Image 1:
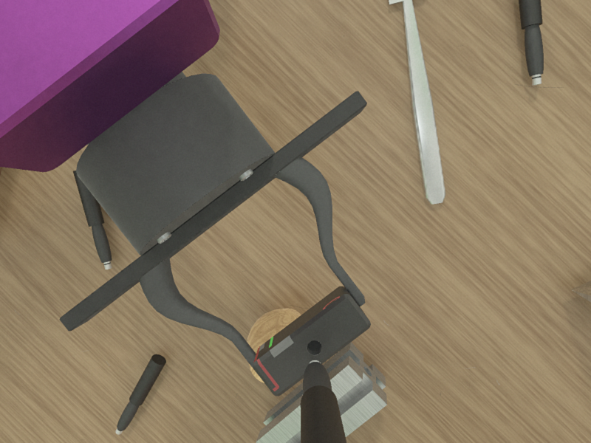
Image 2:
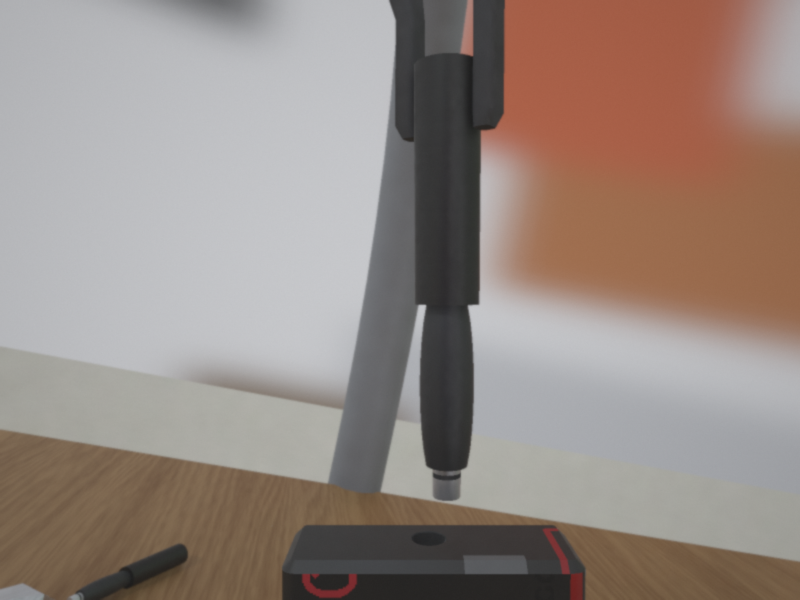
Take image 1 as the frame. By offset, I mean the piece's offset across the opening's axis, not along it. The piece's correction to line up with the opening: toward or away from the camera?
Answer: Toward
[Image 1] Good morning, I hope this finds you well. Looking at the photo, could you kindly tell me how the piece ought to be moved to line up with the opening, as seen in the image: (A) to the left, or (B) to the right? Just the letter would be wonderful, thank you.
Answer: B
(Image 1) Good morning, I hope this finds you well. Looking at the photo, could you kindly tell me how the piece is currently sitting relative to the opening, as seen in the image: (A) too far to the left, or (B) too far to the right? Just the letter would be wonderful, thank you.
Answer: A
